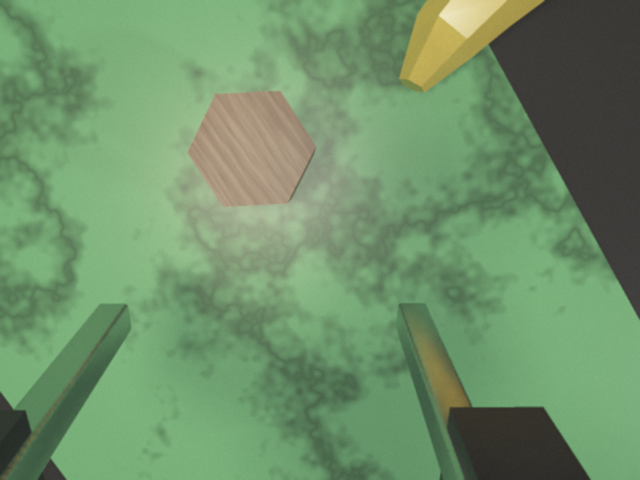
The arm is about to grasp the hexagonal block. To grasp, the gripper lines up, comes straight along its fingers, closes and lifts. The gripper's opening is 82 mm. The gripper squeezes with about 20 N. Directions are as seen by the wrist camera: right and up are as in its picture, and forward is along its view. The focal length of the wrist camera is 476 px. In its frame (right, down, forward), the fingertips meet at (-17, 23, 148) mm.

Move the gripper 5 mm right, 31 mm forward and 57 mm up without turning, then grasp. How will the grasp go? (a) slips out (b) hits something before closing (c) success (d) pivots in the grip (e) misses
c

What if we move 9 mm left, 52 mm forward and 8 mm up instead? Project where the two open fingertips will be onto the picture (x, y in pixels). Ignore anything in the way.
(160, 276) and (355, 276)

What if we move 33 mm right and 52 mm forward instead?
(259, 295) and (454, 295)

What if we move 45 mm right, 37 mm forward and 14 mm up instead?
(285, 263) and (496, 263)

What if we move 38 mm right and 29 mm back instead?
(238, 334) and (566, 333)

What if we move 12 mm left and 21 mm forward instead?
(120, 306) and (352, 305)
